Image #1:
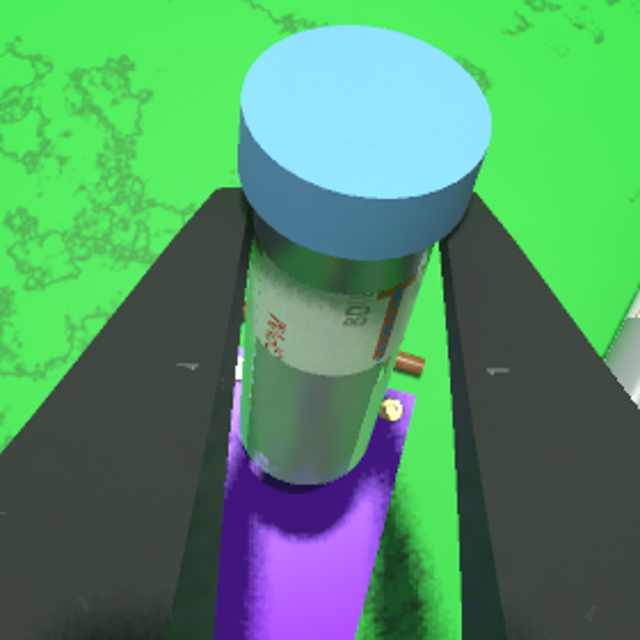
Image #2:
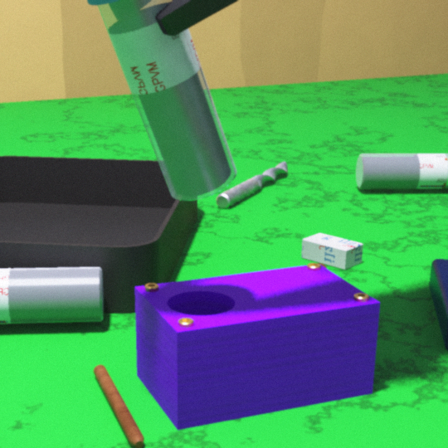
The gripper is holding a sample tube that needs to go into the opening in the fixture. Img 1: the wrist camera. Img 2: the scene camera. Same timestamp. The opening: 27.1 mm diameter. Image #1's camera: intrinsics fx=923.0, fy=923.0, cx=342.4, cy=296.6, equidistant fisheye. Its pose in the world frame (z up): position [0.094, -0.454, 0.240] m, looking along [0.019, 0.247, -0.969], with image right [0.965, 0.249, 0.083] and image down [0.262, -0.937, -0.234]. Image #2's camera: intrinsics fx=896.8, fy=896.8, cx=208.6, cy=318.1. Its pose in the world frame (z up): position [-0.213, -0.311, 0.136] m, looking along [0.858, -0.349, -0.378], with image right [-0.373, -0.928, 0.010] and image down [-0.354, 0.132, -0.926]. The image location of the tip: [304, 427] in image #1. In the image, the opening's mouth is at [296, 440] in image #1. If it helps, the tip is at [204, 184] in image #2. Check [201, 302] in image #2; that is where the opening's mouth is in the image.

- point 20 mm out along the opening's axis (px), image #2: [201, 254]
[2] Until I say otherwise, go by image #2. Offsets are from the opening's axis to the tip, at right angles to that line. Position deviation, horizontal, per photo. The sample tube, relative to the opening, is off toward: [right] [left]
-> Right
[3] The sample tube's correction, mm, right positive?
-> -0.9 mm
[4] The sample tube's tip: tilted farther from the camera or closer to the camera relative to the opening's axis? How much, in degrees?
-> farther, 11 deg
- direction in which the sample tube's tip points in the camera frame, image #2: [0.32, 0.79, 0.52]
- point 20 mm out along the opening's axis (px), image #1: [299, 433]
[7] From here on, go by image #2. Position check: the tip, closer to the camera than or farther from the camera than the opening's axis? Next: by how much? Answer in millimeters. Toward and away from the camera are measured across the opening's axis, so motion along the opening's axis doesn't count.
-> farther, 0.7 mm
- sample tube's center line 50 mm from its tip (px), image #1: [333, 280]
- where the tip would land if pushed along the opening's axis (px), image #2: [203, 302]
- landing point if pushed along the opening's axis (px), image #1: [296, 444]
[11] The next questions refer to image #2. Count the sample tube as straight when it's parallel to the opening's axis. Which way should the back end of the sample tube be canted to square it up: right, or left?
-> It should be canted right.
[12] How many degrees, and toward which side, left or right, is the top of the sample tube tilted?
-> 19 degrees, left
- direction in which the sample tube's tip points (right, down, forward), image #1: [-0.12, 0.57, 0.81]
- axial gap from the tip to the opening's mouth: 47.8 mm
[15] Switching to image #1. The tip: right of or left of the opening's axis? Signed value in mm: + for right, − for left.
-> 0.0
